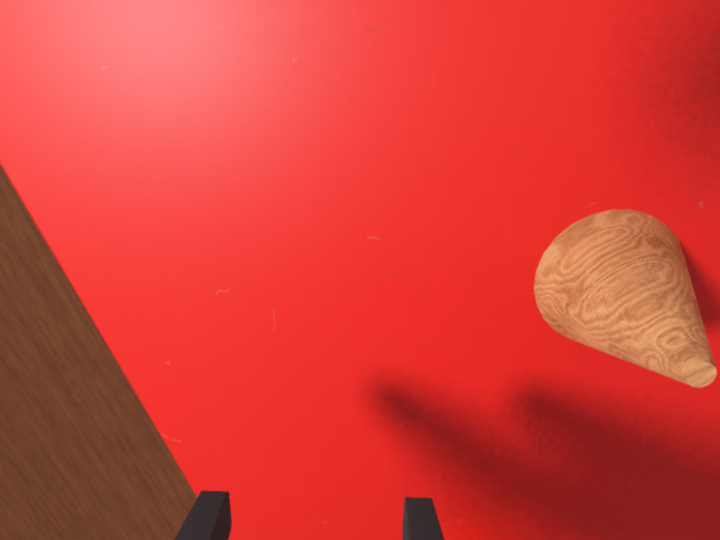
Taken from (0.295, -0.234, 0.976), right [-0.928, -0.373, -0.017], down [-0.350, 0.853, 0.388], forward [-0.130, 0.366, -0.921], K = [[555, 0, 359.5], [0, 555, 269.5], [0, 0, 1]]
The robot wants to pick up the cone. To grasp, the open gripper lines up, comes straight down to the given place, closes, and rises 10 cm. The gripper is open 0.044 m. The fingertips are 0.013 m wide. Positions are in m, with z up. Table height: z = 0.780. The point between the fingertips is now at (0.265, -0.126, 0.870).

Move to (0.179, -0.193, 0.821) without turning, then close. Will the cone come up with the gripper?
Yes.

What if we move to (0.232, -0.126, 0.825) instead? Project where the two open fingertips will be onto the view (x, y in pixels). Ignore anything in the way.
(356, 431) and (486, 436)

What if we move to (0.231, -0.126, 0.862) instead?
(354, 521) and (514, 526)
